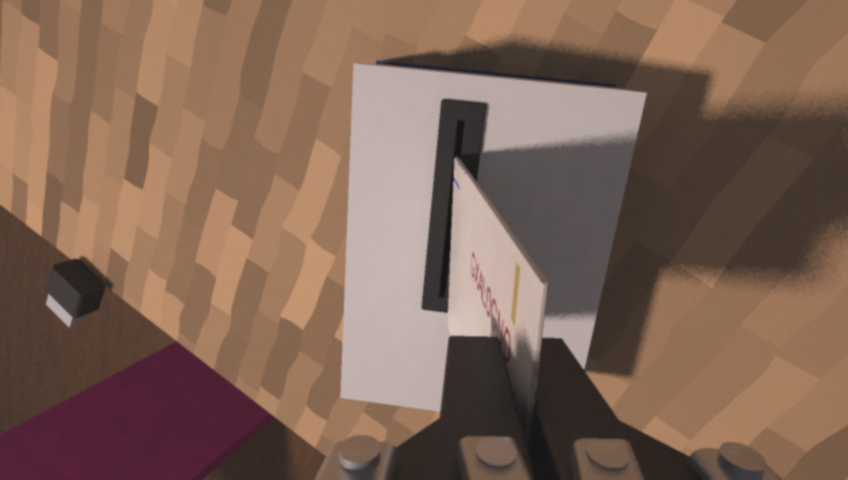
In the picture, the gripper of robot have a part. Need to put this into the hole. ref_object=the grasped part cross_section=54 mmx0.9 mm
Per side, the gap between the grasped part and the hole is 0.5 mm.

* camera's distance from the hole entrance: 15.2 cm
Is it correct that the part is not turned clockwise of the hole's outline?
Yes
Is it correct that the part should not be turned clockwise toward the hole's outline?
No
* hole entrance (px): (451, 214)
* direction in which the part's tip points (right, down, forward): [-0.09, -0.35, 0.93]
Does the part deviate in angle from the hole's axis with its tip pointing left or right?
left
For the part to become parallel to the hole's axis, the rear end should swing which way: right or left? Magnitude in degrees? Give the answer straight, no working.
10° left
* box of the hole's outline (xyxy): [439, 122, 464, 296]
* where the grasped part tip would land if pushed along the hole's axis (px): (452, 244)
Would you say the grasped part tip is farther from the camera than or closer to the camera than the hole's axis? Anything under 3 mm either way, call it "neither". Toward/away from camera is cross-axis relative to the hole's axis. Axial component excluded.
farther
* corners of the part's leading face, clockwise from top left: (454, 161), (457, 161), (450, 319), (447, 319)
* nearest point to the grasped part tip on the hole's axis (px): (451, 215)
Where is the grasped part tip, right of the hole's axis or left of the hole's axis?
right
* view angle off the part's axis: 22°
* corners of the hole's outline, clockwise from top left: (458, 122), (464, 123), (445, 296), (439, 295)
